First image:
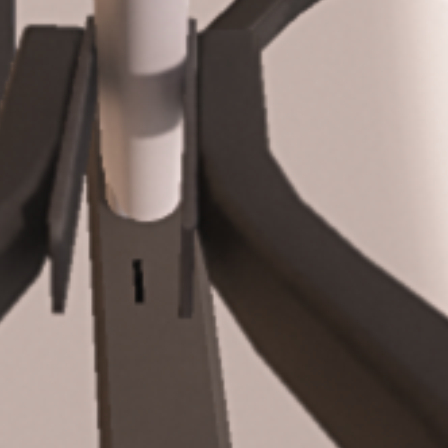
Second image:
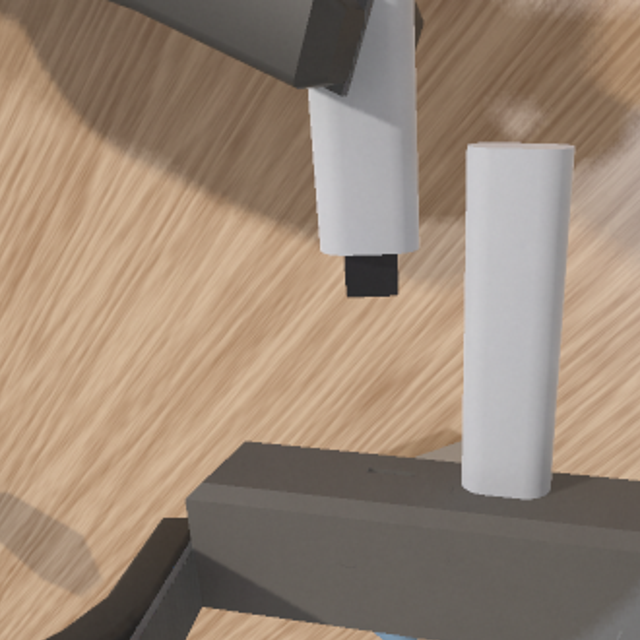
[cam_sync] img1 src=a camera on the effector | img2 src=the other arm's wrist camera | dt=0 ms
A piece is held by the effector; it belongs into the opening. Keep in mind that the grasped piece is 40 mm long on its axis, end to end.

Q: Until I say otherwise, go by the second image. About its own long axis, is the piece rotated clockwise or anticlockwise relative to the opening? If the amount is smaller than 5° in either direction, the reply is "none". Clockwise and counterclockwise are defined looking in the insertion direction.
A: Anticlockwise
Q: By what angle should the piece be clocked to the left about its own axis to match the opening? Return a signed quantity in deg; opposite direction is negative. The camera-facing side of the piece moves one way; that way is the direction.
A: +18.5
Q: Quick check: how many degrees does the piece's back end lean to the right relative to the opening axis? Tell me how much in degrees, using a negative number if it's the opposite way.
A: -0.9
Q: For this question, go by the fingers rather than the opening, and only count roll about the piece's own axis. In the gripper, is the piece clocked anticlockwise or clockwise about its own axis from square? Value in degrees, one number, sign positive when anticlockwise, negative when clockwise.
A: +25.7
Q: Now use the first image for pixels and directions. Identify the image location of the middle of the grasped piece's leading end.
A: (140, 201)
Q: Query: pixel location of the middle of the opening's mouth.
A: (138, 280)
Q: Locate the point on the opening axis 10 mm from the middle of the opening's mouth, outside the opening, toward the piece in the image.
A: (136, 239)
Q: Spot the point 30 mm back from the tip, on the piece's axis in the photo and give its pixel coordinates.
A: (140, 20)
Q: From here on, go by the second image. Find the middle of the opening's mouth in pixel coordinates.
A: (391, 472)
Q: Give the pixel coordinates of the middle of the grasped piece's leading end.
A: (372, 295)
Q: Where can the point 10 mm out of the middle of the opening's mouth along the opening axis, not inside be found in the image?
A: (388, 389)
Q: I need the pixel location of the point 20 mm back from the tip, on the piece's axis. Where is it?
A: (361, 79)
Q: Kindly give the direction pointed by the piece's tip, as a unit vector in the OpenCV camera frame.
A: [0.01, 0.90, 0.45]
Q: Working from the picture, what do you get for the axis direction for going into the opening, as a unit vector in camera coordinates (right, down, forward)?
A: [0.00, 0.90, 0.44]
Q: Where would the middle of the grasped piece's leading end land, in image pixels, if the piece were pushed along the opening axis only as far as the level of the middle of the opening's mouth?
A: (378, 472)
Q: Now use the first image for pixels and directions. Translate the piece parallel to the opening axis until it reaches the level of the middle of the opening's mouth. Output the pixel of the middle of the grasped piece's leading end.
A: (143, 291)
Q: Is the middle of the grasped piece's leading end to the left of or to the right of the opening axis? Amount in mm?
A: Right, 0.6 mm
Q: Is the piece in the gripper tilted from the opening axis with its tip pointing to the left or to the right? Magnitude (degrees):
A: Left, 0.8°
